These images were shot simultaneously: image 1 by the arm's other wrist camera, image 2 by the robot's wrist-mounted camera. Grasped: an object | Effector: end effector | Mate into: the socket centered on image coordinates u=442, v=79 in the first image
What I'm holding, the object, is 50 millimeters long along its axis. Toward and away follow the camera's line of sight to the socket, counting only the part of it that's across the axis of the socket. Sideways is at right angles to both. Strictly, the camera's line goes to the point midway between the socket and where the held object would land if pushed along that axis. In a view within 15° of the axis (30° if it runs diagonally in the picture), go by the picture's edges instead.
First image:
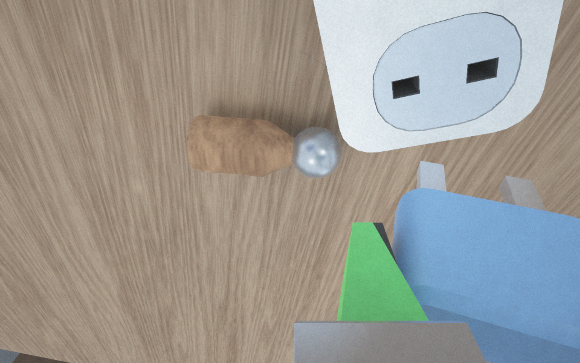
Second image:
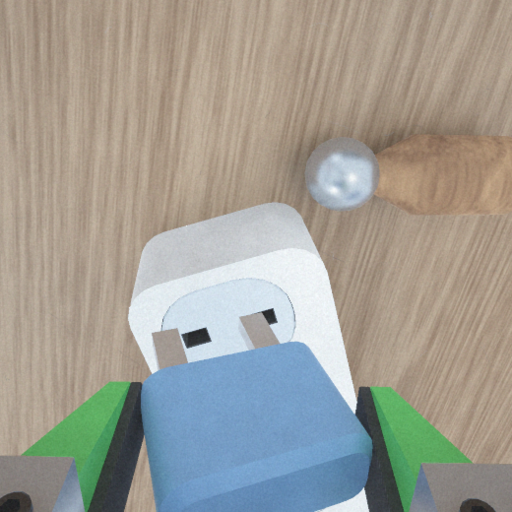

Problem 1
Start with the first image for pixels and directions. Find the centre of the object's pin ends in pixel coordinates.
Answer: (470,174)
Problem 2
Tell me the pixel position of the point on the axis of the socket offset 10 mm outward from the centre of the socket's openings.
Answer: (452,91)
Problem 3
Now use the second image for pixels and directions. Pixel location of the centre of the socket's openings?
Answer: (229,328)
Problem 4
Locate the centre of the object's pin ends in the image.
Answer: (208,327)
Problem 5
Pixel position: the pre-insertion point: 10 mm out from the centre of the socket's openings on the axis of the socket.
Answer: (231,349)
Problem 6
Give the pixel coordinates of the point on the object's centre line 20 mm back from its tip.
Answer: (229,380)
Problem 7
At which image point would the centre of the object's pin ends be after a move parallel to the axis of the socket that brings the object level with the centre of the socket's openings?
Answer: (206,278)
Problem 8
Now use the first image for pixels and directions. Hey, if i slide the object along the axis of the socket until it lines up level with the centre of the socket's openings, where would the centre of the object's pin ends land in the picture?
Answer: (445,134)
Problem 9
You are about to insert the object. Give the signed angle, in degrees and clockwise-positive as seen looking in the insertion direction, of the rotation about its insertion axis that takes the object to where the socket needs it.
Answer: -16.0°
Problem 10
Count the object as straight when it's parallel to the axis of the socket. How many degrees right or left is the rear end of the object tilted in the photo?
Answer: 9.7° left.
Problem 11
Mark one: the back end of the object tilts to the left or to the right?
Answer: left
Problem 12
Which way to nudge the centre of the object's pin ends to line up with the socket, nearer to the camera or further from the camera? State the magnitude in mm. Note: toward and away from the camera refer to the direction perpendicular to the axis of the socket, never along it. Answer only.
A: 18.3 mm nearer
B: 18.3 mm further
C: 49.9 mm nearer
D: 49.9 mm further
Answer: A
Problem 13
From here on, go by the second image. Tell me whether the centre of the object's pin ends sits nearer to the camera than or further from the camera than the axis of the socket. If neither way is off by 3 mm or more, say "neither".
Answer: Nearer
